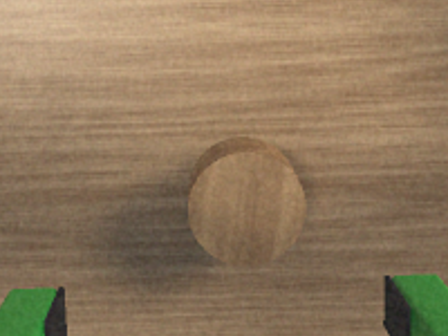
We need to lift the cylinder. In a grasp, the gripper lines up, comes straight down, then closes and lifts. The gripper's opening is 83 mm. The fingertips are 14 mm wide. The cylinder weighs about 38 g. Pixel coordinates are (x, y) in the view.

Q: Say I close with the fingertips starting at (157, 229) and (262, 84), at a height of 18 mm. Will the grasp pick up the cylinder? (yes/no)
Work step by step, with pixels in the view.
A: Way in: clear.
The fingers overlap it by 11 mm from their tips.
They only catch its edge, so the first finger pushes it aside.
Answer: no
